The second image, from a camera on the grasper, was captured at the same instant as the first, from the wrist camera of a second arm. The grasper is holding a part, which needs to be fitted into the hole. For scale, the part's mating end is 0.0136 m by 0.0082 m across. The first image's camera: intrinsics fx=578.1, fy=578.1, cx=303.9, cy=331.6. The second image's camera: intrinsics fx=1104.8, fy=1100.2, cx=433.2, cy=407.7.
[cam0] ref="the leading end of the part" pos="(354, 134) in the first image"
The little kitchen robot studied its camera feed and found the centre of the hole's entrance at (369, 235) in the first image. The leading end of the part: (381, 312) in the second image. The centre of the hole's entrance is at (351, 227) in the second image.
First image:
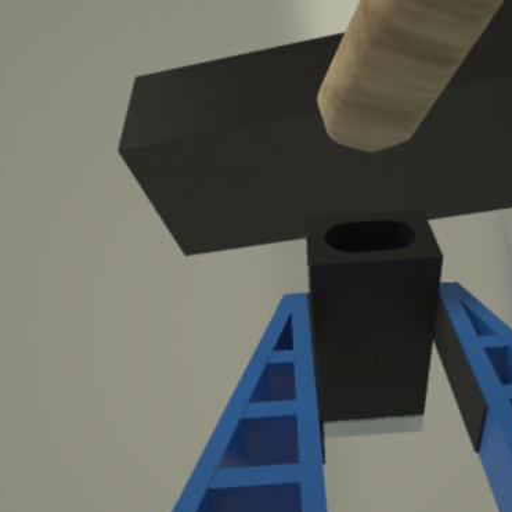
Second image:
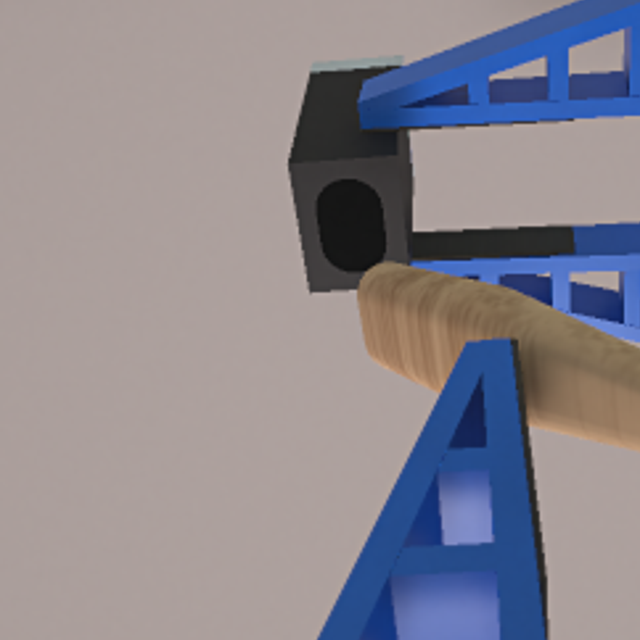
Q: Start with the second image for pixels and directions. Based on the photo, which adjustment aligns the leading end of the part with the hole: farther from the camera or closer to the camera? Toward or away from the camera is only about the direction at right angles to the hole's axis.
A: Closer
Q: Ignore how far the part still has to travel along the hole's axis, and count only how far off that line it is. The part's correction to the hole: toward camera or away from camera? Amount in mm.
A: Toward camera, 2 mm.
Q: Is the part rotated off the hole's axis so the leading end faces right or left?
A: Left
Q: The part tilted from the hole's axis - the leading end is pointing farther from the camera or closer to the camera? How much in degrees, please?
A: Farther, 26°
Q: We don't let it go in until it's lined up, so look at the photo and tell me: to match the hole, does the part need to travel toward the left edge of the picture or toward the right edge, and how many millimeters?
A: Toward the left edge, 5 mm
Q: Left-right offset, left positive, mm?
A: -5 mm
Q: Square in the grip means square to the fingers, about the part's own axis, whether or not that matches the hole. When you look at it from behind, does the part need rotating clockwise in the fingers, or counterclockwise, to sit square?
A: clockwise
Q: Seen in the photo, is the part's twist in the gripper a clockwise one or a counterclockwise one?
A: It's a counterclockwise twist.
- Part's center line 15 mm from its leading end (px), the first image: (406, 41)
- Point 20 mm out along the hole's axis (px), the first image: (373, 111)
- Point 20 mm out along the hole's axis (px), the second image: (343, 299)
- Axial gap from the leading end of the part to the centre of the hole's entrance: 1.9 cm
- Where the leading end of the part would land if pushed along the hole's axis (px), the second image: (385, 244)
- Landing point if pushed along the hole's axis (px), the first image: (354, 251)
